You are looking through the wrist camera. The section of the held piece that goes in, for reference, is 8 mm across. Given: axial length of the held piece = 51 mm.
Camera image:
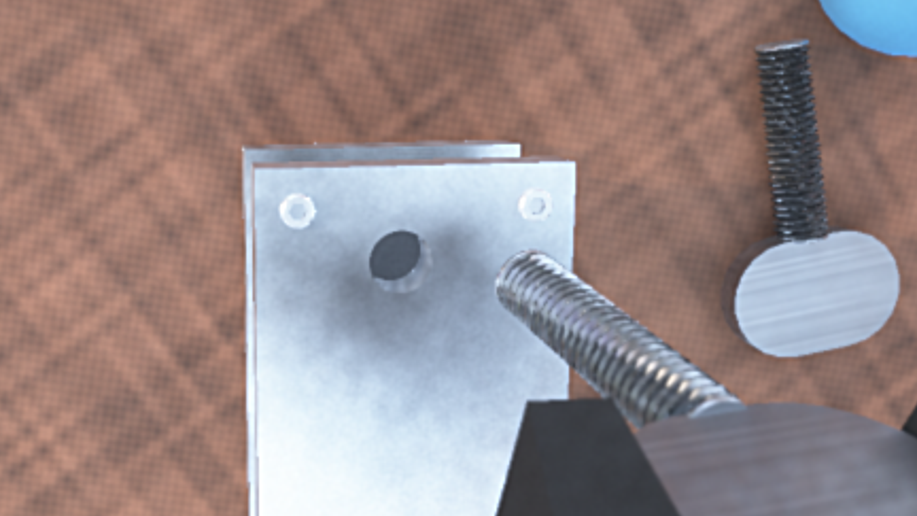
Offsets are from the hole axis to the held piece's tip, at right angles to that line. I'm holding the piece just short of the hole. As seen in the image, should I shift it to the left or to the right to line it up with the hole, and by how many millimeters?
To the left, 10.7 mm
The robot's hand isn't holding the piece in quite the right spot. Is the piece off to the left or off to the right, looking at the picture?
It's off to the right.
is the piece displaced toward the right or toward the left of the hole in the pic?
toward the right
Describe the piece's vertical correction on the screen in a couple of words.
Move it down
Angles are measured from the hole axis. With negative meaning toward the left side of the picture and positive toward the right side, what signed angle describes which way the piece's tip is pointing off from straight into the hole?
-12°
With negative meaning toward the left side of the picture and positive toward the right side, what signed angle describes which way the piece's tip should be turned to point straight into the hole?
+12°
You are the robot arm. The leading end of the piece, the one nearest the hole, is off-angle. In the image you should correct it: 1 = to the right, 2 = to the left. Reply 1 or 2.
1
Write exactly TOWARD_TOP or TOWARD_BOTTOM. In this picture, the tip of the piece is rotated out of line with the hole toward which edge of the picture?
TOWARD_TOP
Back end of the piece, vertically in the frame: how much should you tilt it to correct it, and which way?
12°, up
